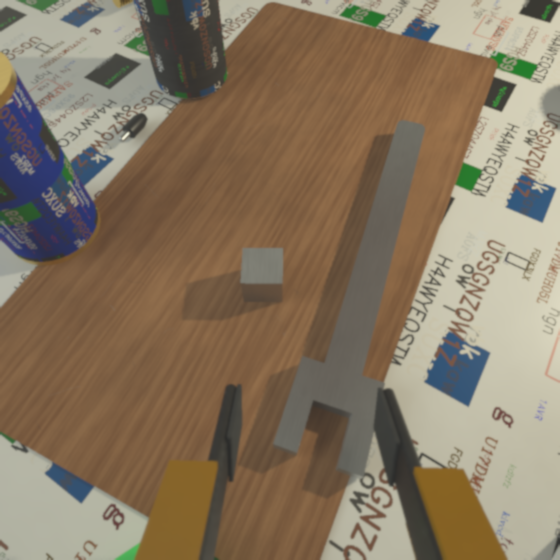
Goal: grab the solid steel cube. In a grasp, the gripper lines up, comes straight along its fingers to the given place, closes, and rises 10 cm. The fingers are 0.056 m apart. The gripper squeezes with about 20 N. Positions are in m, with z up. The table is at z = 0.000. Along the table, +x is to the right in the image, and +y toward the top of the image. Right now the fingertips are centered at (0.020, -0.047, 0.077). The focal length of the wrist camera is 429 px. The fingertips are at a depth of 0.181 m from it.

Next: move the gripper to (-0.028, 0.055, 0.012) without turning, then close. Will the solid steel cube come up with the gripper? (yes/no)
no

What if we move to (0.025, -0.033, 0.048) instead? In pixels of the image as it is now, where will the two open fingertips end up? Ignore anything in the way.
(258, 390) and (371, 393)

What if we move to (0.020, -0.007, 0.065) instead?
(247, 327) and (361, 329)

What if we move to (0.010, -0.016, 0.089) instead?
(220, 325) and (349, 328)

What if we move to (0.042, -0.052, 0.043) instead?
(292, 431) and (408, 434)
